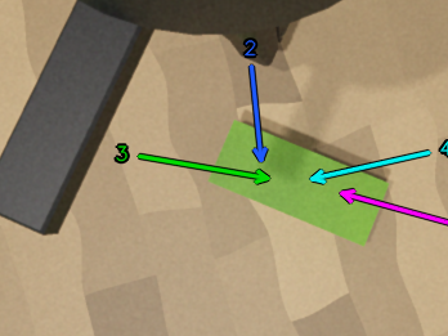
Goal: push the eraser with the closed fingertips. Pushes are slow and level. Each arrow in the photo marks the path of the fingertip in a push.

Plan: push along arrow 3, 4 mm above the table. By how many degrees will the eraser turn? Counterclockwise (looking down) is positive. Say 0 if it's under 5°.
0
